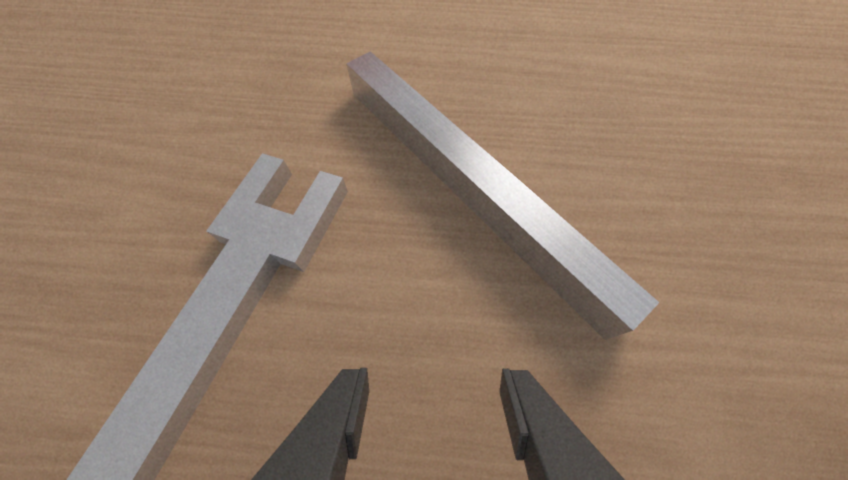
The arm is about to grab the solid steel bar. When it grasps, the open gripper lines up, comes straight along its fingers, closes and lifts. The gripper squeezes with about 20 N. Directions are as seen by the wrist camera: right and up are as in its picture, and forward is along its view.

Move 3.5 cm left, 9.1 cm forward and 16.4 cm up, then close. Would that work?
No
